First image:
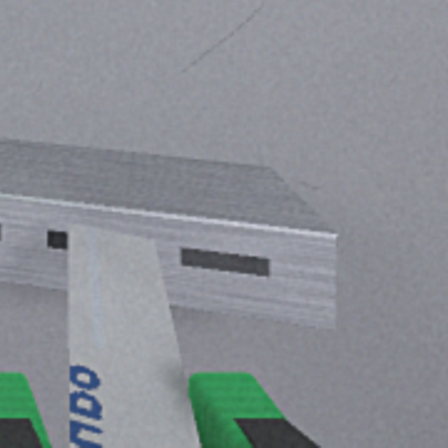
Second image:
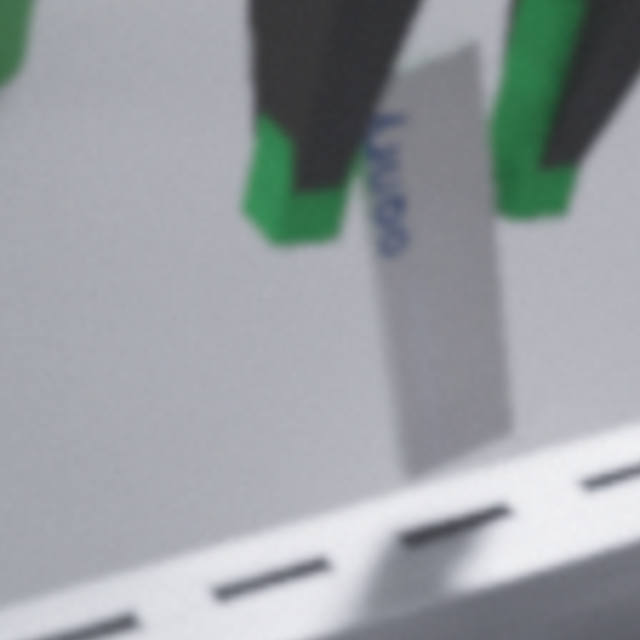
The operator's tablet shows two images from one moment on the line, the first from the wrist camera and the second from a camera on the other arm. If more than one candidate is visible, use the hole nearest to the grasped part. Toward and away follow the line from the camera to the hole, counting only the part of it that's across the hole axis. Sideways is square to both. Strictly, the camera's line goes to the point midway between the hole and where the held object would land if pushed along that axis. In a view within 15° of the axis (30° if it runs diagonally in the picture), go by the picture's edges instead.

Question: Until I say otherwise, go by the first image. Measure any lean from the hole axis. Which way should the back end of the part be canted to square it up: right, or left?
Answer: It should be canted right.

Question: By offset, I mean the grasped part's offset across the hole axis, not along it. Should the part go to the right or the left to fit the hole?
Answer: It should go to the left.

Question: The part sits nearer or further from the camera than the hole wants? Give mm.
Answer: Nearer, 4.5 mm.

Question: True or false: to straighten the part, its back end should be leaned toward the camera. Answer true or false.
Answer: false

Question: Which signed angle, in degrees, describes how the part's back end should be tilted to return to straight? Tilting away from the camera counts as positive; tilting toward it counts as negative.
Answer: +4°
